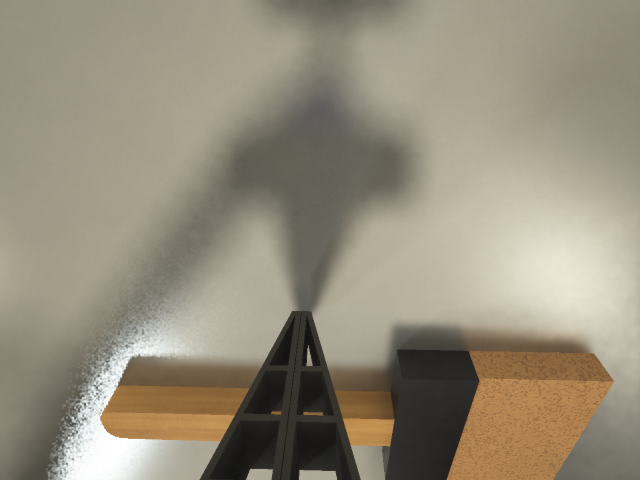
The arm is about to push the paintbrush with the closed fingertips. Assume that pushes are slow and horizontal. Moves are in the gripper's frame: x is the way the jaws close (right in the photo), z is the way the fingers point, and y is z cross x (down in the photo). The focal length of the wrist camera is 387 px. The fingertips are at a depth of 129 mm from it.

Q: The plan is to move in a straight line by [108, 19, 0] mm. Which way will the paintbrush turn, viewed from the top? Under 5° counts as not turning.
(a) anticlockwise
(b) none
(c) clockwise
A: b

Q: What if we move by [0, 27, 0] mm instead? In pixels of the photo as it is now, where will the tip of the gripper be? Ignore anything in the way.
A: [305, 378]

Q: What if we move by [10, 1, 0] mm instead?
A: [332, 328]

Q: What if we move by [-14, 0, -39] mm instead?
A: [233, 439]
